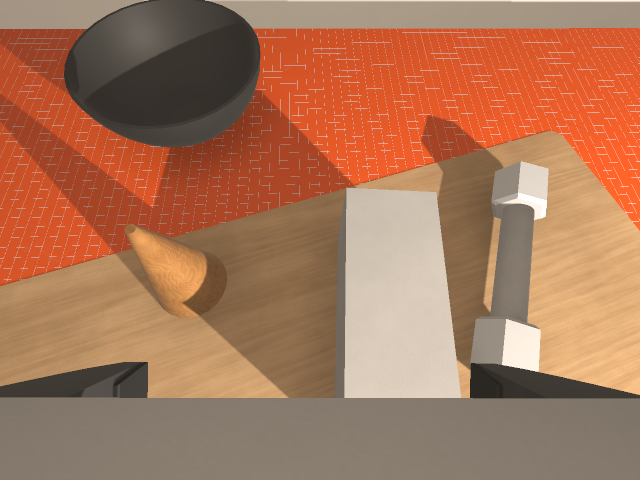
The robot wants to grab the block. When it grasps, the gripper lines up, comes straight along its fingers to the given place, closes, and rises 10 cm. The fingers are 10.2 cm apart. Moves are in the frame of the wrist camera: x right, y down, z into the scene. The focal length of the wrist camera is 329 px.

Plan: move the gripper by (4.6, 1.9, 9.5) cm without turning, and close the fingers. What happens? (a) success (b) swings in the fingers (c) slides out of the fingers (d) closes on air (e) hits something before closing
a

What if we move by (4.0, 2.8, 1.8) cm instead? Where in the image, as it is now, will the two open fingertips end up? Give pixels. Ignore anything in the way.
(282, 437) and (555, 437)

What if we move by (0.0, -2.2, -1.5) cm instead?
(118, 324) and (491, 326)
